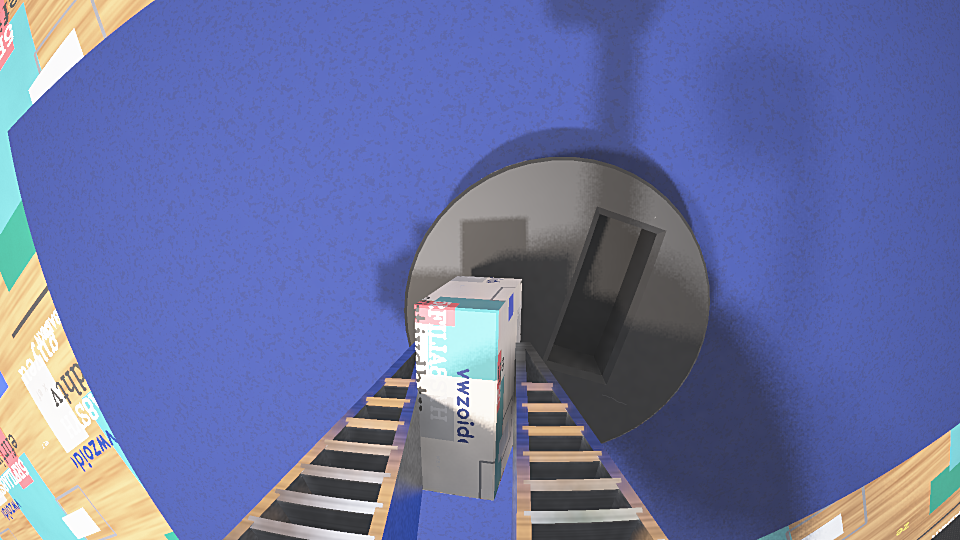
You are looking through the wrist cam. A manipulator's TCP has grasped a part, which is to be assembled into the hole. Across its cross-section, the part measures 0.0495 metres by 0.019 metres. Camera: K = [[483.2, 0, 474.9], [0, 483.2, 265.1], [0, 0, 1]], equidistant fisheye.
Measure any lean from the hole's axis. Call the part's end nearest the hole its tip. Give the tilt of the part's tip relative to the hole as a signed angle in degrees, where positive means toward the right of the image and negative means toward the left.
+9°

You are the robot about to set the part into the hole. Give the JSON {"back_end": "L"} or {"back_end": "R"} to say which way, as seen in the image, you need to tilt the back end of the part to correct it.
{"back_end": "R"}

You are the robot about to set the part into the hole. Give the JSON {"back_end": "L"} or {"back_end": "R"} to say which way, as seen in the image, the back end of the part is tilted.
{"back_end": "L"}

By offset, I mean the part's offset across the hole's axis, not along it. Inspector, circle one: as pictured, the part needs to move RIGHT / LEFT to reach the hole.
Right

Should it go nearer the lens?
Yes

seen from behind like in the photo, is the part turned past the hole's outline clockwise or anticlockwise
anticlockwise

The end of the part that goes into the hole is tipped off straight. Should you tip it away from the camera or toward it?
toward

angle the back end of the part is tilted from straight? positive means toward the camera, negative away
+5°
